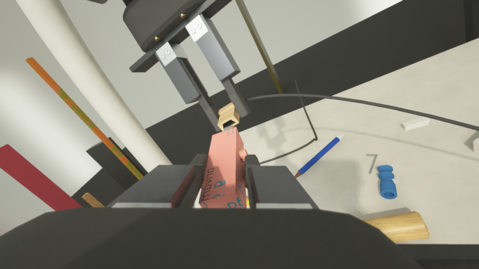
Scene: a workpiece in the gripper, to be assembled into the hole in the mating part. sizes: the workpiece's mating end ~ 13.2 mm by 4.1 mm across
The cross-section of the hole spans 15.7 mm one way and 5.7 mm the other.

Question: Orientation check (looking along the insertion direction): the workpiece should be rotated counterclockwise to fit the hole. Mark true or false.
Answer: True
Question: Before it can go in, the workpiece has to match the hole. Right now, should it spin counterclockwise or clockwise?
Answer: counterclockwise
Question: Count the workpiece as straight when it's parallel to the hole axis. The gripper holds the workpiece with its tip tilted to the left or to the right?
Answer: The tip is tilted to the left.
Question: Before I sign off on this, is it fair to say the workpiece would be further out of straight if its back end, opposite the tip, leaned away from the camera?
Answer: No
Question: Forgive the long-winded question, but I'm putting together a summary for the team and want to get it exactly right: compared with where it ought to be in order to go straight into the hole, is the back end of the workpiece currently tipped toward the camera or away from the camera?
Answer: Toward
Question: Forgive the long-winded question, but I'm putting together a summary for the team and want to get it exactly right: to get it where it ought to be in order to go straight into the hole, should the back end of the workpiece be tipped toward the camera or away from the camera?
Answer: Away
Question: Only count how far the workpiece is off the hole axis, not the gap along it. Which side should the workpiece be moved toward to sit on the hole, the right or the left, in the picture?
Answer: left
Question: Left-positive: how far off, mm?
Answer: -1.5 mm
